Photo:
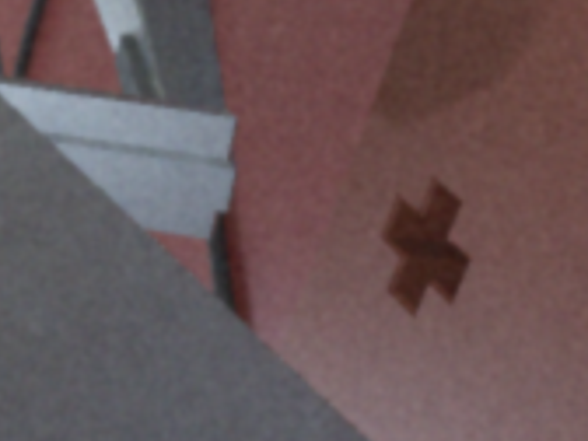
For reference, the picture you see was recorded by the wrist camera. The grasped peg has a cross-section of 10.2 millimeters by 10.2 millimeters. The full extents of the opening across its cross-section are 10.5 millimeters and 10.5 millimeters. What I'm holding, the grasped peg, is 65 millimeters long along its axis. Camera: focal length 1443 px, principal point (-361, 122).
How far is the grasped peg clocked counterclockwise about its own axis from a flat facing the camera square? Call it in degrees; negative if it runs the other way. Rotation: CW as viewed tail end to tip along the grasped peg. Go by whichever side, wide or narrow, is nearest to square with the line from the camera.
-13

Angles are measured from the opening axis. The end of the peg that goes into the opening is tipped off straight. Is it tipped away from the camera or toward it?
toward

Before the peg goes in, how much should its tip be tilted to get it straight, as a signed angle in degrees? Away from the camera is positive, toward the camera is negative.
+15°

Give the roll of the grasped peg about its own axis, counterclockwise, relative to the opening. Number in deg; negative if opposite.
10

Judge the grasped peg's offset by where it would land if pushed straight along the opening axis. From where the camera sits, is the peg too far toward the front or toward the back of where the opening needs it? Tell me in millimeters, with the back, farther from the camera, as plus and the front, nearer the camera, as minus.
-2.2 mm

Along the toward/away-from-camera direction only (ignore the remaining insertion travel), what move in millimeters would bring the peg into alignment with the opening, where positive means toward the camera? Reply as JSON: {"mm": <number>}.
{"mm": -2.2}

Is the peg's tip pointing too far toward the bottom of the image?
Yes

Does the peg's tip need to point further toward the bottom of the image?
No
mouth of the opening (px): (423, 247)
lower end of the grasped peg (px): (223, 174)
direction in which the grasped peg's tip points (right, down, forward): [0.98, 0.15, -0.16]
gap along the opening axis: 19.2 mm
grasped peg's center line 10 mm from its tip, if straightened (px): (104, 162)
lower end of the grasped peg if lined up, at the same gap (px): (205, 226)
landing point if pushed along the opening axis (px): (445, 196)
